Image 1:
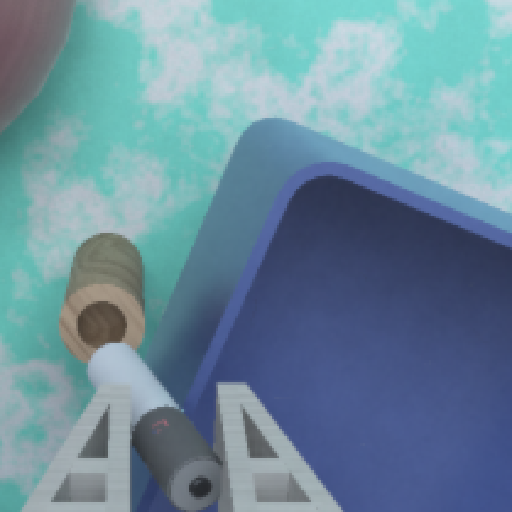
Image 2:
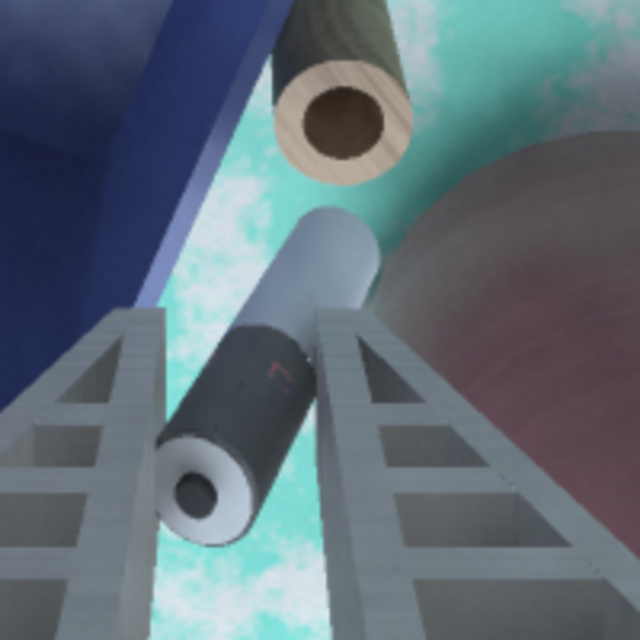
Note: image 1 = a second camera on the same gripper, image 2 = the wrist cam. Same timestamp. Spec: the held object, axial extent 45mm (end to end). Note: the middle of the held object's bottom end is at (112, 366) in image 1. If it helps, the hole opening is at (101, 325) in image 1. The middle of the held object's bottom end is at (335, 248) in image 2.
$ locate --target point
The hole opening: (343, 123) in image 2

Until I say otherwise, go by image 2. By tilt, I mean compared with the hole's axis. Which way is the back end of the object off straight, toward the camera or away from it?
Toward the camera, by 10°.

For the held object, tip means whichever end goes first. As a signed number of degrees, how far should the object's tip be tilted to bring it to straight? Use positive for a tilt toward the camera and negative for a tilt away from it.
+10°

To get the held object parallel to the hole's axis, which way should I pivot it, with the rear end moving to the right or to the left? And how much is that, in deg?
18° right

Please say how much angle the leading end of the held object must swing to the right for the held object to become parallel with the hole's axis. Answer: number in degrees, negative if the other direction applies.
-18

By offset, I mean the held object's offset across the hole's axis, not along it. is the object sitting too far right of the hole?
no

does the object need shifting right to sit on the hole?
yes
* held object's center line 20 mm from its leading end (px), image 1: (147, 414)
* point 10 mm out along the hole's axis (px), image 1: (100, 339)
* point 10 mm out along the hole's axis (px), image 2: (349, 165)
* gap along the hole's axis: 27.2 mm
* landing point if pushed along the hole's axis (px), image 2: (321, 123)
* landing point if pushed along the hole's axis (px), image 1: (115, 325)
